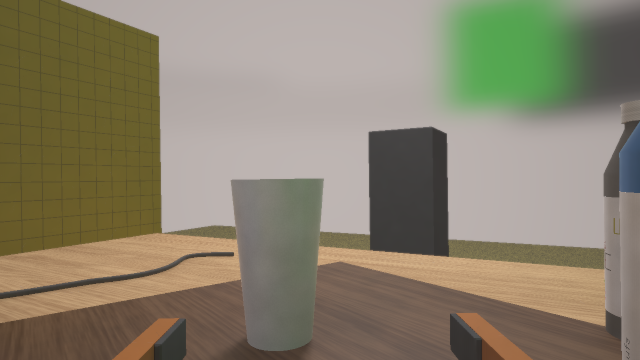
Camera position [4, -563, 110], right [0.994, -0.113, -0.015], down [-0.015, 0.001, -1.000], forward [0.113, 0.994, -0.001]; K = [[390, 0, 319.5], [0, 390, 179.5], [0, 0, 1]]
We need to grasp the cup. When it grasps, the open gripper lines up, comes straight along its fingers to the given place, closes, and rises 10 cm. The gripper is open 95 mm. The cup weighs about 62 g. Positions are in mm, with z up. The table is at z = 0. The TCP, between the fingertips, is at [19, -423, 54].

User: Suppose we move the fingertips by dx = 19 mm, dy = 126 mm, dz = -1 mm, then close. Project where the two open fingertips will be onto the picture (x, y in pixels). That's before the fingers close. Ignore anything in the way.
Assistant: [257, 263] and [395, 260]

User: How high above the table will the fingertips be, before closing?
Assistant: 53 mm

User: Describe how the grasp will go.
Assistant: A finger hits the cup on the way in.

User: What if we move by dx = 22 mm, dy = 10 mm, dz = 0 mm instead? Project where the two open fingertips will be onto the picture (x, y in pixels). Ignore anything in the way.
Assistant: [250, 322] and [492, 318]

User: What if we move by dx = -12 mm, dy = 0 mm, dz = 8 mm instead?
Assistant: [152, 315] and [417, 310]

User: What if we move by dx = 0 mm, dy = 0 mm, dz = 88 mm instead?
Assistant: [182, 92] and [446, 88]

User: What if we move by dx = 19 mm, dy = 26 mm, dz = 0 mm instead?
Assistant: [244, 309] and [463, 305]

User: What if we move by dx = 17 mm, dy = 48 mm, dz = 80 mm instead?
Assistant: [241, 131] and [436, 128]
